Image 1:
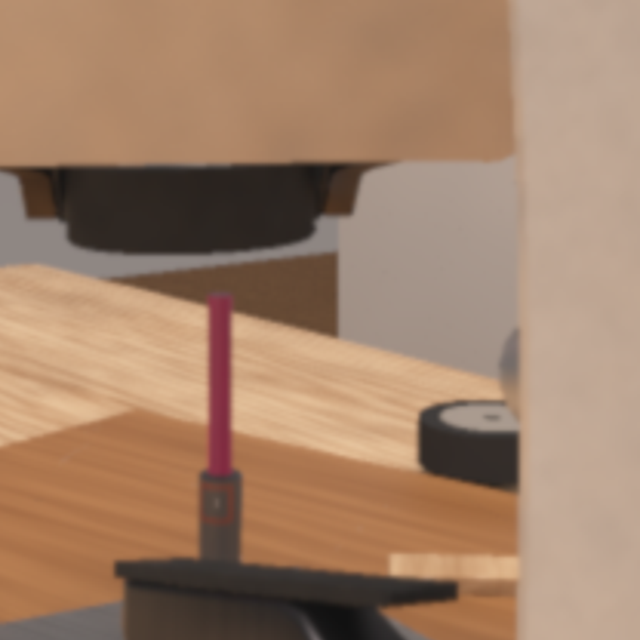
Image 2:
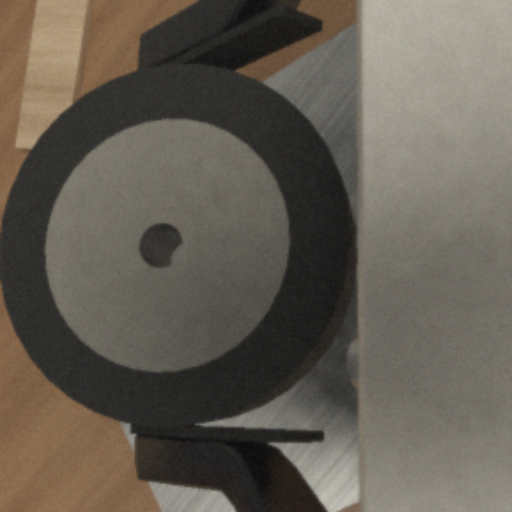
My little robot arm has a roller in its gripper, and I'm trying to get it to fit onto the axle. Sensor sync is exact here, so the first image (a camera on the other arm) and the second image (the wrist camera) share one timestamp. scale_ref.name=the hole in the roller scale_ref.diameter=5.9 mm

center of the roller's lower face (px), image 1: x=191, y=237
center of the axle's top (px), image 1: x=220, y=294
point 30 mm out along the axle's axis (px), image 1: x=218, y=136
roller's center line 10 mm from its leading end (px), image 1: x=189, y=184
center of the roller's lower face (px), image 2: x=189, y=261
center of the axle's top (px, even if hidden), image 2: x=204, y=239
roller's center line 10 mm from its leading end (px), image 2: x=171, y=251
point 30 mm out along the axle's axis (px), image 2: x=148, y=194
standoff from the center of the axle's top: 11.1 mm
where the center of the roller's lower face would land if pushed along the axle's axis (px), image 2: x=207, y=273
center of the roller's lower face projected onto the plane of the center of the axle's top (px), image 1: x=191, y=295
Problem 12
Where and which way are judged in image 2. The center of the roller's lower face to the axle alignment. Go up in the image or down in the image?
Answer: up
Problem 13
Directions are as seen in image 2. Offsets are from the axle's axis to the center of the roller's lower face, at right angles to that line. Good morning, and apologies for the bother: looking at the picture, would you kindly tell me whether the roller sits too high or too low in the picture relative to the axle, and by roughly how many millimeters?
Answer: Too low, by 5.4 mm
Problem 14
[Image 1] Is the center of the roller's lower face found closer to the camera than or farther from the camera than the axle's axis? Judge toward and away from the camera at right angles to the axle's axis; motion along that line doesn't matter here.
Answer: closer
